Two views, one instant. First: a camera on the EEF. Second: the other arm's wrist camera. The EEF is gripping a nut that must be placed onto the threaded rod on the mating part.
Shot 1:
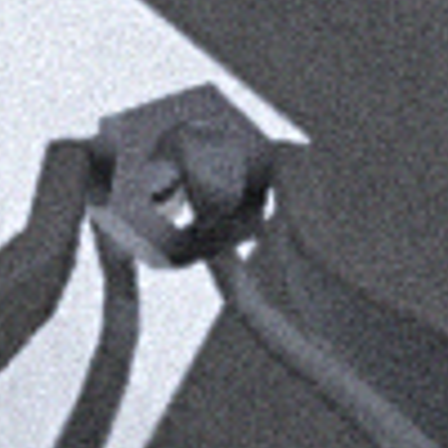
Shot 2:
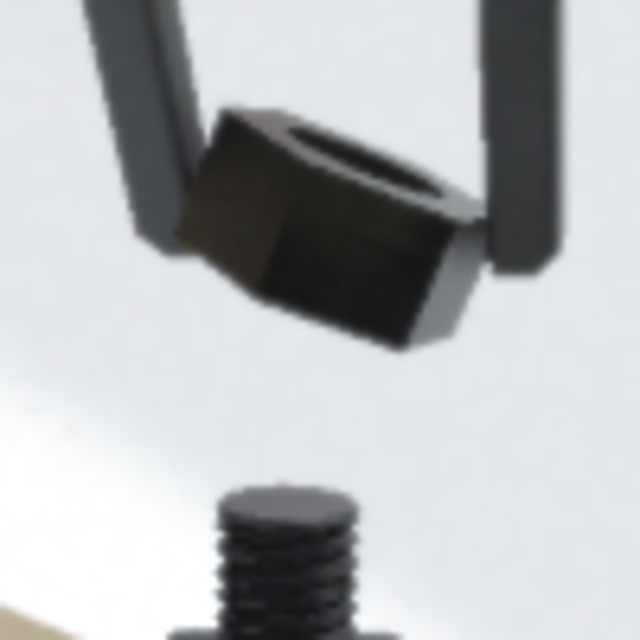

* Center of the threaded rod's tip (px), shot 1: (143, 154)
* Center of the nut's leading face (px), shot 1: (163, 178)
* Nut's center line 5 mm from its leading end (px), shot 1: (182, 175)
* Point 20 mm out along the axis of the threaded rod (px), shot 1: (139, 136)
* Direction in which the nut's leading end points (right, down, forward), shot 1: [-0.45, 0.15, 0.88]
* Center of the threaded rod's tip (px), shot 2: (287, 501)
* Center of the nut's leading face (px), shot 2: (314, 291)
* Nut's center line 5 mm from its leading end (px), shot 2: (345, 216)
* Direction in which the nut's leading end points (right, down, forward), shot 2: [-0.38, 0.87, 0.31]
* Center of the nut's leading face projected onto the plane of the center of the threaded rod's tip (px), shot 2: (310, 518)
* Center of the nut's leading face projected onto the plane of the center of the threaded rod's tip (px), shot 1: (164, 186)
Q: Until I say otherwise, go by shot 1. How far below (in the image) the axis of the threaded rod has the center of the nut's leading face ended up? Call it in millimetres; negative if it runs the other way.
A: 3.7
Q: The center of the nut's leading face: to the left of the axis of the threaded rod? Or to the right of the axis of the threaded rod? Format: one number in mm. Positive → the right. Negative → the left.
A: 2.5
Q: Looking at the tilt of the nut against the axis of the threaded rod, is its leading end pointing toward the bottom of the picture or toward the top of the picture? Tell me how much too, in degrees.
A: Up, 1°
